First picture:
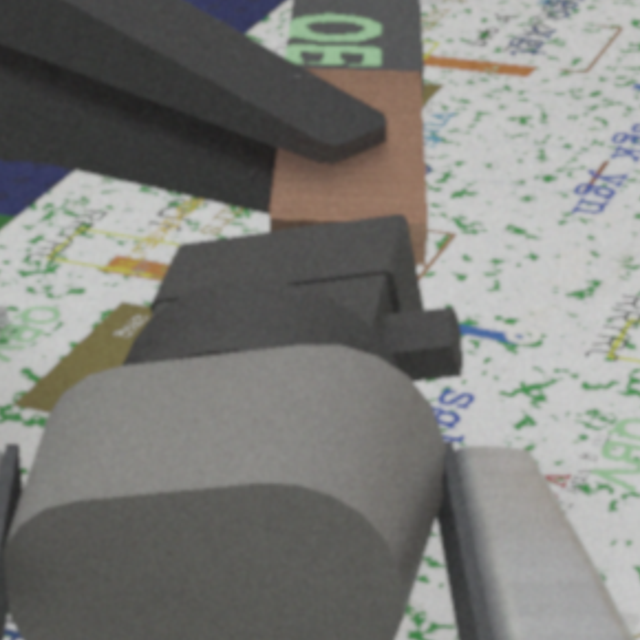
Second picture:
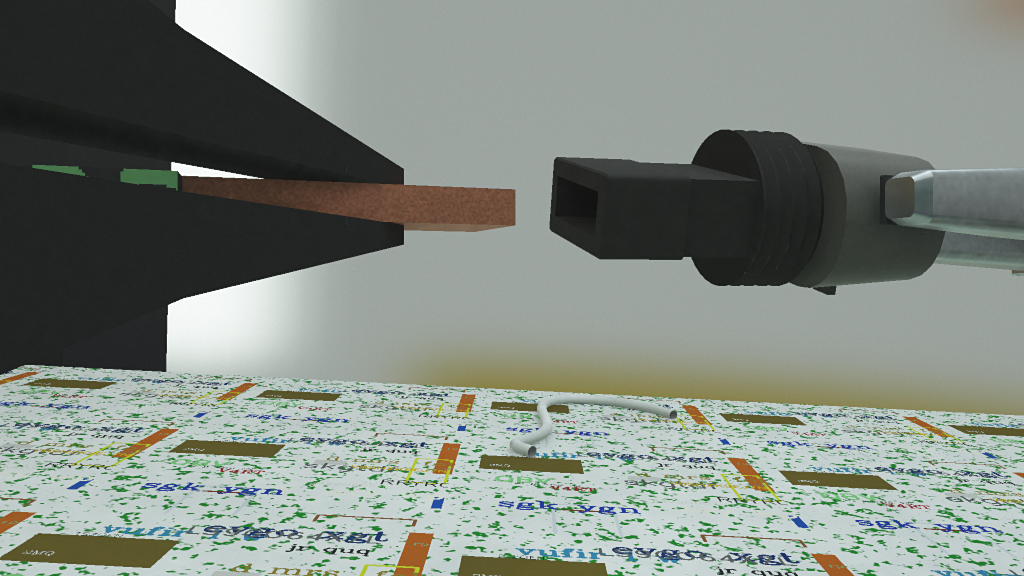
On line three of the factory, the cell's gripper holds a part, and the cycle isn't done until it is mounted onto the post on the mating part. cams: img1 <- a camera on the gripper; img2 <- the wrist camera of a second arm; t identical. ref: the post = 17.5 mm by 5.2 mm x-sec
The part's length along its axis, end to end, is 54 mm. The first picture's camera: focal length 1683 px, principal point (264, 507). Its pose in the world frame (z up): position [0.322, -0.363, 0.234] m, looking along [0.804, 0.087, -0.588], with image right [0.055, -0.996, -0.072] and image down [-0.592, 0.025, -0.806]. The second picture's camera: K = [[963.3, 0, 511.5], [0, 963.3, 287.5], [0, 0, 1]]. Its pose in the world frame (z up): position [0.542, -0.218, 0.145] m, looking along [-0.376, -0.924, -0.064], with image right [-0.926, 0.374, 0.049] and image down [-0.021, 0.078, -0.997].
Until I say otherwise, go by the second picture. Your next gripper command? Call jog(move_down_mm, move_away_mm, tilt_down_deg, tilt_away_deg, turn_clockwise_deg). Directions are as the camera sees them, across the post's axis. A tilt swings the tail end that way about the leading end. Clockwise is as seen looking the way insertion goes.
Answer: jog(1.5, 4.6, 1, 6, 13)
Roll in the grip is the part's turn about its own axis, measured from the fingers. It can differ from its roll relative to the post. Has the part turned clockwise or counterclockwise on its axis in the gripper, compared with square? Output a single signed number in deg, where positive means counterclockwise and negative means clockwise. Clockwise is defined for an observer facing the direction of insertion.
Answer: 13
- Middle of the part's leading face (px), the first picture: (301, 281)
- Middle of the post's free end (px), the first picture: (347, 242)
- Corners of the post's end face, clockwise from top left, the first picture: (269, 218), (428, 223), (425, 266), (268, 261)
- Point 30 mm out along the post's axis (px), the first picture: (342, 382)
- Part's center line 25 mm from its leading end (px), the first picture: (261, 404)
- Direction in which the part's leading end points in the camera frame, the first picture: [0.17, -0.56, 0.81]
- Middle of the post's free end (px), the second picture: (493, 211)
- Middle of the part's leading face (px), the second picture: (575, 204)
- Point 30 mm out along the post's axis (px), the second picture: (663, 217)
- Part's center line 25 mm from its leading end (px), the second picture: (722, 208)
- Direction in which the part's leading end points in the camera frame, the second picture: [-0.96, 0.00, -0.27]
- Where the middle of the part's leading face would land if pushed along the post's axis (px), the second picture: (505, 202)
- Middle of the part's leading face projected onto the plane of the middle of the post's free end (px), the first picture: (305, 232)
